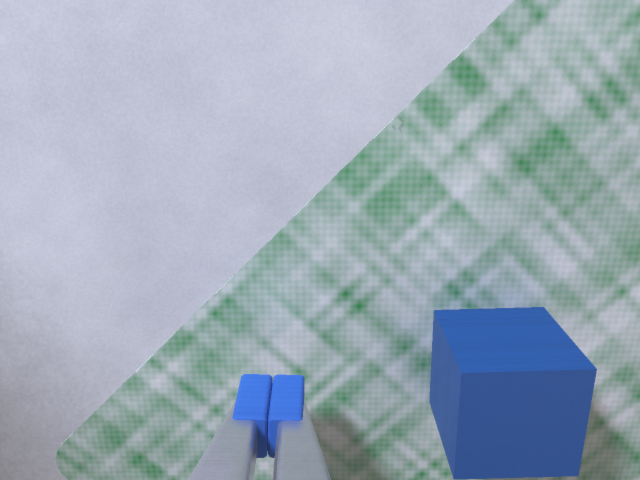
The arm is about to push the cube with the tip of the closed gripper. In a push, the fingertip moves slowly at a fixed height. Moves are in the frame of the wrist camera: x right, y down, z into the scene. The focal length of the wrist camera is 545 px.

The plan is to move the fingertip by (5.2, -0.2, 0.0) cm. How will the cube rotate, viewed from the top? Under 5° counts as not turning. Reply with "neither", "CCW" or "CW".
neither
